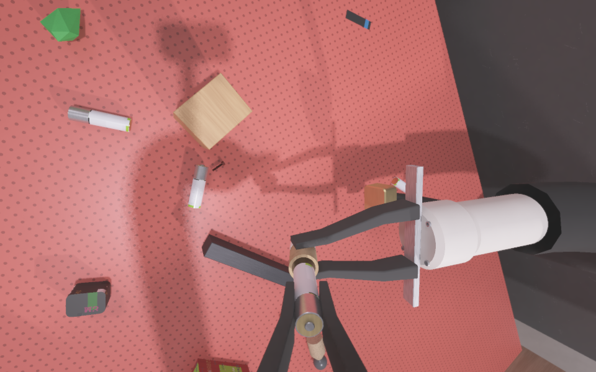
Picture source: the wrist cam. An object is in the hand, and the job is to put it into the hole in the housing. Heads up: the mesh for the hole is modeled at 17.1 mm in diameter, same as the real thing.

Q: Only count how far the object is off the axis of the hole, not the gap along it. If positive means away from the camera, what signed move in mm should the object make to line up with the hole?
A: +3 mm
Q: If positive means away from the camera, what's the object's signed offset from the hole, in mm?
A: -3 mm
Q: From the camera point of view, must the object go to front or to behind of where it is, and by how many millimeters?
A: To behind, 3 mm
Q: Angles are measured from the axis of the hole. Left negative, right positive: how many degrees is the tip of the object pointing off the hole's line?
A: -2°
